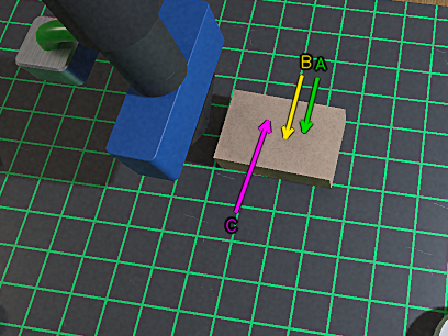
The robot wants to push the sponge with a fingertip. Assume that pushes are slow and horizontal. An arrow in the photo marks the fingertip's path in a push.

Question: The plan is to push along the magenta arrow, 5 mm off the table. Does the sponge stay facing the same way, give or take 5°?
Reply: No
